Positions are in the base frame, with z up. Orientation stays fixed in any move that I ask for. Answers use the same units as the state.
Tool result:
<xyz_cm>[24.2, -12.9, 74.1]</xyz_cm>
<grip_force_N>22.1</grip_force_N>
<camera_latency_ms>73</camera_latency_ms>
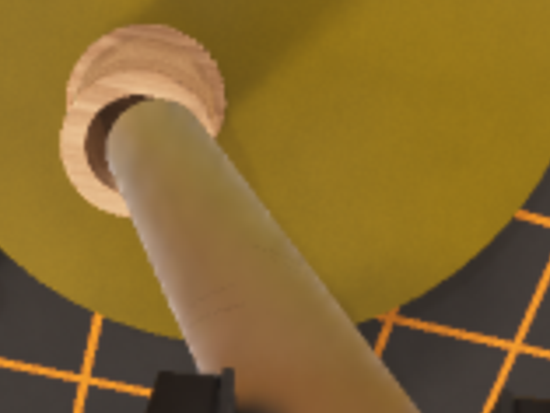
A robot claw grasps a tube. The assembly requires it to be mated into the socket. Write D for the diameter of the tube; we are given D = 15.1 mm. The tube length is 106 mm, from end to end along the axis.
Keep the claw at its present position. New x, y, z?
[24.2, -12.9, 74.1]
